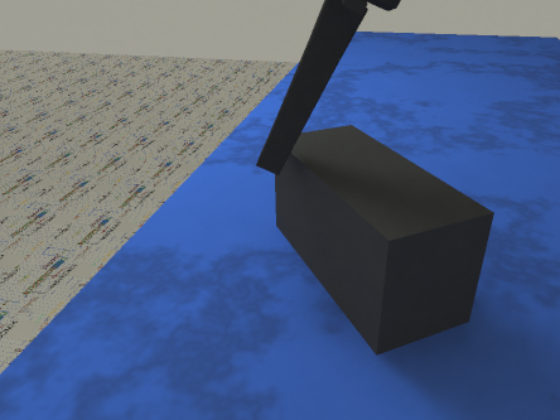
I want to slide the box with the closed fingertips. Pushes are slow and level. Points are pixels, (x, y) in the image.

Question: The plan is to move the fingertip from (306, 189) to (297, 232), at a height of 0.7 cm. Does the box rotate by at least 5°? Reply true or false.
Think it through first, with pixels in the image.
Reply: In the image, it goes mostly down.
The center of mass is at (361, 220). Projected to the push's height, it's at (359, 258).
The push's line passes left of the center of mass.
Pushing down, left of the center of mass, turns it counterclockwise.
Answer: true
